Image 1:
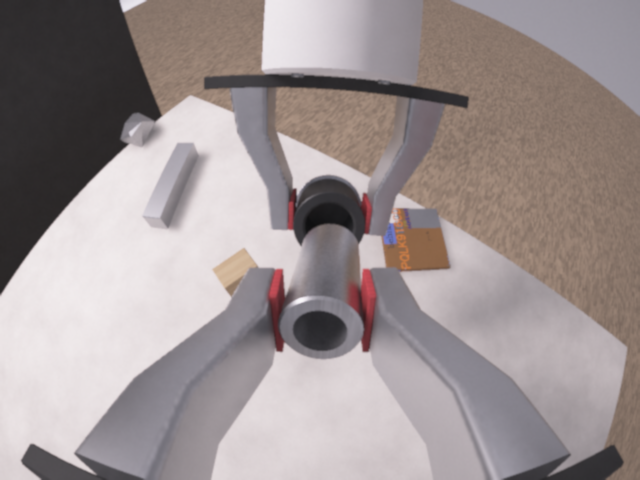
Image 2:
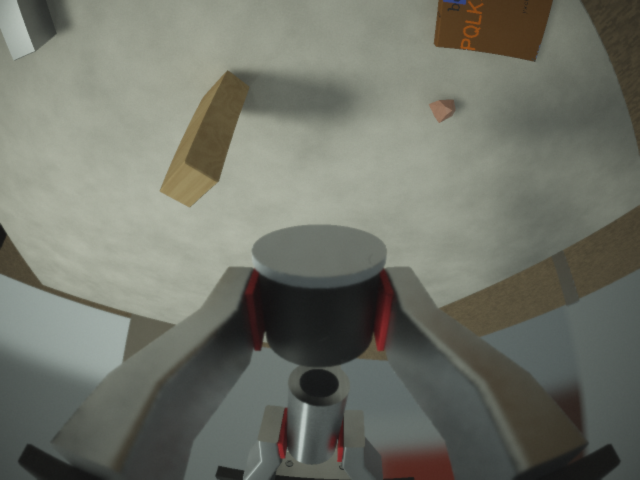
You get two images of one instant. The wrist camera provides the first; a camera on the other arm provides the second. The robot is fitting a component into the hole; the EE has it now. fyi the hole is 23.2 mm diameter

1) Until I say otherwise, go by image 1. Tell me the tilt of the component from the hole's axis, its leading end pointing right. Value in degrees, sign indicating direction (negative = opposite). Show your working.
Leading end at (330, 250)
30 mm back along its center line: (324, 294)
If it were straight, that would be at (332, 294)
The difference has a component of 7.6 px left
At about 3.21 px/mm, that's 7.6 / 3.21 = 2.4 mm
Its tail end leans asin(2.4 / 30) = 5° that way, so its leading end points right
Final answer: 5
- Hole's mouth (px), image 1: (329, 227)
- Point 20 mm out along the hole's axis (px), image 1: (330, 245)
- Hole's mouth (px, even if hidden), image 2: (319, 331)
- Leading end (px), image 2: (319, 382)
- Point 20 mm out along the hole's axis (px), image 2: (319, 373)
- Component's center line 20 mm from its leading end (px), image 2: (315, 413)
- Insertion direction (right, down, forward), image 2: [0.00, -0.93, -0.37]
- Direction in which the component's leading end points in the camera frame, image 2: [0.08, -0.92, -0.38]
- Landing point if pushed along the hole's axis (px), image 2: (319, 331)
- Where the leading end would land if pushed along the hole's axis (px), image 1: (329, 227)
